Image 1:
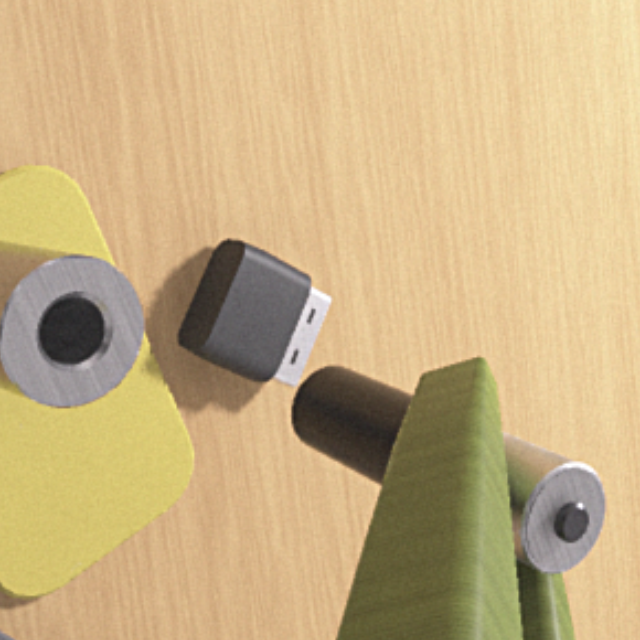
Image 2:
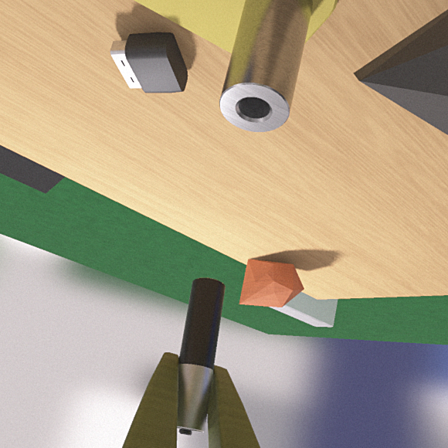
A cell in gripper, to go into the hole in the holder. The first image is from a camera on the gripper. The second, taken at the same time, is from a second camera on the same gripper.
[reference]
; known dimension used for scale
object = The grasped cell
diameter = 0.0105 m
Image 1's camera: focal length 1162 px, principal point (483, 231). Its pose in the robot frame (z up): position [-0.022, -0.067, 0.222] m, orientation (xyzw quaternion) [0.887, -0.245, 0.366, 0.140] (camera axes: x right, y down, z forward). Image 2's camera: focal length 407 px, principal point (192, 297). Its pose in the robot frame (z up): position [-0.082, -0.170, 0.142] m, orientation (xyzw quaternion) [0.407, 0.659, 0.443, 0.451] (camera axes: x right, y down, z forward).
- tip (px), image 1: (327, 406)
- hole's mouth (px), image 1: (75, 331)
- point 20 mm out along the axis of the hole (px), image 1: (140, 349)
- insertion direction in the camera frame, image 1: [-0.72, -0.07, 0.69]
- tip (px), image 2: (209, 283)
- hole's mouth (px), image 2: (253, 110)
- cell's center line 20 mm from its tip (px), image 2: (199, 345)
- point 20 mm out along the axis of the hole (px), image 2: (241, 161)
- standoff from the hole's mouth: 63.7 mm
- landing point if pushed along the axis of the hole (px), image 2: (250, 108)
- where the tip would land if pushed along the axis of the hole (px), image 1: (78, 337)
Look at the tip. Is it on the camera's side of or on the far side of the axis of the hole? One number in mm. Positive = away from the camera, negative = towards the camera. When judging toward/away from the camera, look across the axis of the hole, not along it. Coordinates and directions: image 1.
+0.8
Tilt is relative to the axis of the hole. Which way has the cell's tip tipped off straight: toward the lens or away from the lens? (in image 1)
Away from the lens, by 7°.
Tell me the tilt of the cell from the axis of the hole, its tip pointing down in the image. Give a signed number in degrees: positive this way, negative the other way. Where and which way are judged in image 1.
-5
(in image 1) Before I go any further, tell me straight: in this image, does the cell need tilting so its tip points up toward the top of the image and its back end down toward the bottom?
No
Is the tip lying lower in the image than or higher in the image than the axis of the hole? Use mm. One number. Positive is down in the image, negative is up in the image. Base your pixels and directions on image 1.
+0.8
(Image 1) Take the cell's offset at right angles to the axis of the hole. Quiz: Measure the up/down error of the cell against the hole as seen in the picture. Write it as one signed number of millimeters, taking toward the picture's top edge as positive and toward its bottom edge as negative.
-0.8 mm
